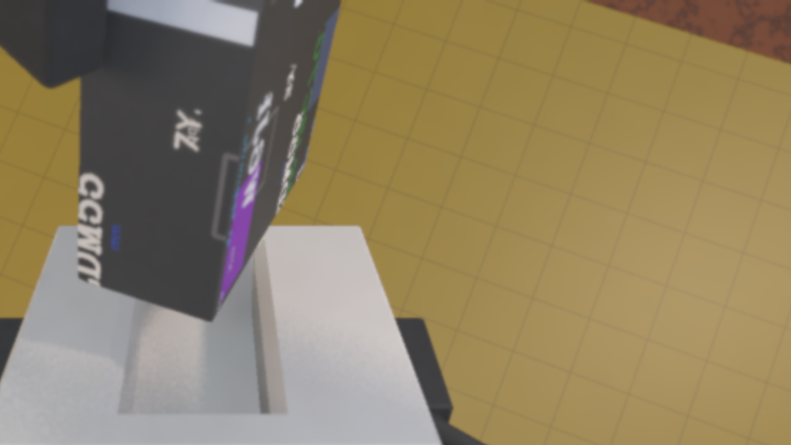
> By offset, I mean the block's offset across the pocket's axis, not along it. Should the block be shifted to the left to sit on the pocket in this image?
Yes

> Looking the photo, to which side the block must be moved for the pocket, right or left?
Left

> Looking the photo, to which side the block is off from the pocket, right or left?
Right

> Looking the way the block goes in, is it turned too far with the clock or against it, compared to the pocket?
With it

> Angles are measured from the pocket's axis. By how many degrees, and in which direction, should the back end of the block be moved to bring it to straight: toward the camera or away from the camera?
7°, away from the camera

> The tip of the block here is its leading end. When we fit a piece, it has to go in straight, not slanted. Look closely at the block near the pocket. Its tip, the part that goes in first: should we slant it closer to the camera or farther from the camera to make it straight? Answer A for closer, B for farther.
A

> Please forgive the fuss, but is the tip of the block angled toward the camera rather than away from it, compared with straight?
No

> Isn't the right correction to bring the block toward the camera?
Yes

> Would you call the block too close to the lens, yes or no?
No

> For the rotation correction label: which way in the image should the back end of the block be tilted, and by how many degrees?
Left, 7°

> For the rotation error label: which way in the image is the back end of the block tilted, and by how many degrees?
Right, 7°

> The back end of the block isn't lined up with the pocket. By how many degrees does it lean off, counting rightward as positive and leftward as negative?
+7°
